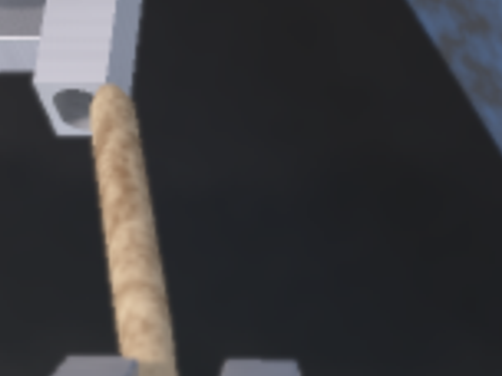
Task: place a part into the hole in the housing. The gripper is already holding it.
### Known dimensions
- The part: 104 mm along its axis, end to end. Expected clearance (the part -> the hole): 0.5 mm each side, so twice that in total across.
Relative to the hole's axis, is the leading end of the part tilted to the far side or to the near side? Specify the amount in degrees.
19.0° to the far side

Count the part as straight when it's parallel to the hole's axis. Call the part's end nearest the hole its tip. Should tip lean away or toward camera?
toward

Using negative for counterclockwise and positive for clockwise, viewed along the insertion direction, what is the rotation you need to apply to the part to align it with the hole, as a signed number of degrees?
-9.3°

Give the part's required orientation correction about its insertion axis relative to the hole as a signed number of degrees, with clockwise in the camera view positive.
-9.3°

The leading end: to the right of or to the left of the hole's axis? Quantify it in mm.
3.6 mm right

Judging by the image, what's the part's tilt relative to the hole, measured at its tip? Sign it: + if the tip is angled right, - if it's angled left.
-9.9°

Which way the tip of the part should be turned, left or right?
It should be turned to the right.

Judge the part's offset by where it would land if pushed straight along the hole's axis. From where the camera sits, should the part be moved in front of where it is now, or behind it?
behind

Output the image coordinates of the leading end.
(109, 100)

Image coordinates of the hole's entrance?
(80, 110)

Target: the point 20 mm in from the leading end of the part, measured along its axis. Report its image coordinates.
(126, 207)

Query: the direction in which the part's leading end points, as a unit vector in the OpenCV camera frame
[-0.20, -0.77, 0.61]

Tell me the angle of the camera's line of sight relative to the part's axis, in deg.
40.3

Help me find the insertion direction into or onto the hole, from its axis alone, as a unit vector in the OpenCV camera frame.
[0.05, -0.92, 0.38]

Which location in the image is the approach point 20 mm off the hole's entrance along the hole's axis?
(62, 242)

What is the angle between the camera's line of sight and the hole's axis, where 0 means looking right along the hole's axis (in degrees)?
58.7

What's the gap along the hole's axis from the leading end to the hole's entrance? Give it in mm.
1.3 mm

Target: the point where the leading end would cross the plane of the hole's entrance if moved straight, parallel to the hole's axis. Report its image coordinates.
(110, 91)
